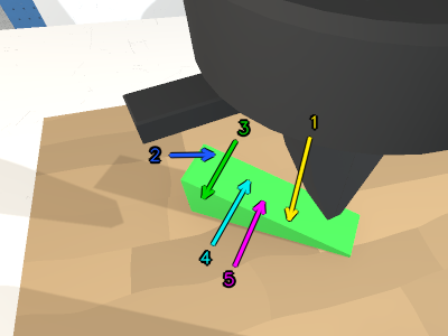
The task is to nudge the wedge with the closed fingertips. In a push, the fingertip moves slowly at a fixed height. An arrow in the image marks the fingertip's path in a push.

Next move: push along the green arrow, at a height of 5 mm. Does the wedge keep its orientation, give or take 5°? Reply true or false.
false
